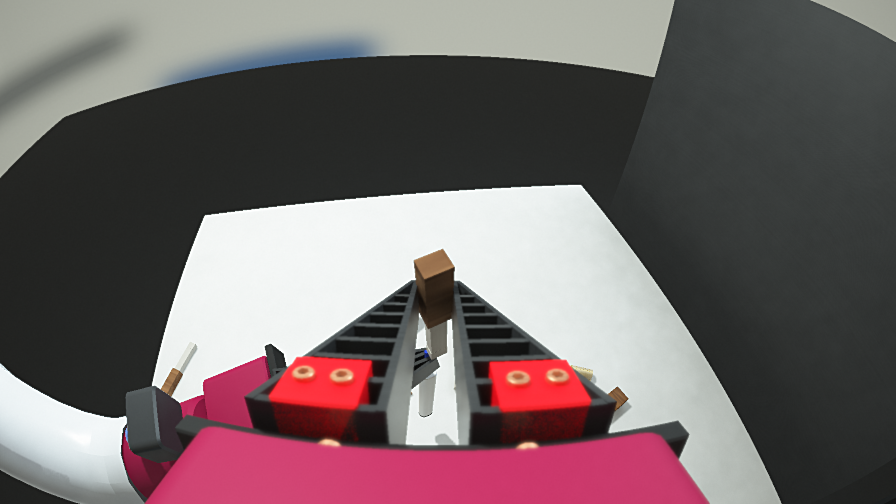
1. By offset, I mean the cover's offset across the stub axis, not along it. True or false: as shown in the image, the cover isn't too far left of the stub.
True

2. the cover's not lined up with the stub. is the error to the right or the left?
to the right

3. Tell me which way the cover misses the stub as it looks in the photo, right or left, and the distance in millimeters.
Right, 5 millimeters

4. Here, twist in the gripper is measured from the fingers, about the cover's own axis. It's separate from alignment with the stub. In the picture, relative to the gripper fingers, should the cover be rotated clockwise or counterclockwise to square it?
It should be rotated clockwise.

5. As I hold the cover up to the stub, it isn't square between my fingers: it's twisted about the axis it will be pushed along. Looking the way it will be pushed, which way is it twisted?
Counterclockwise

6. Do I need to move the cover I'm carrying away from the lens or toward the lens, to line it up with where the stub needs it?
I need to move it away from the lens.

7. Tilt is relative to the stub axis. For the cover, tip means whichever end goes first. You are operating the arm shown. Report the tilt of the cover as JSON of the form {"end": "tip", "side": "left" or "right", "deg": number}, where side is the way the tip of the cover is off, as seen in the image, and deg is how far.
{"end": "tip", "side": "right", "deg": 3}

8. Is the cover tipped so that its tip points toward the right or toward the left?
Its tip points toward the right.

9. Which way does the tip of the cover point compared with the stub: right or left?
Right
